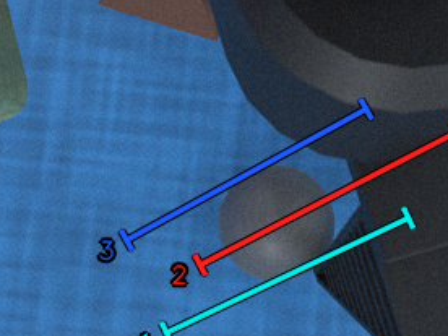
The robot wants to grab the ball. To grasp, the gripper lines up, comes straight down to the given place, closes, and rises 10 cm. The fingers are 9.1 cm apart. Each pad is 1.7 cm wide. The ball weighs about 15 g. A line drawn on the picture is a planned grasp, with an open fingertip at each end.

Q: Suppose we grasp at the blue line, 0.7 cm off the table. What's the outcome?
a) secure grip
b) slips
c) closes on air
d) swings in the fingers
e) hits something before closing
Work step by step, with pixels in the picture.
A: Open fingertips: [126, 240] and [366, 109]
Way in: clear.
The fingers overlap it by 2.5 cm from their tips.
They meet a corner or a slope.
That's too steep for friction to hold.
Answer: b
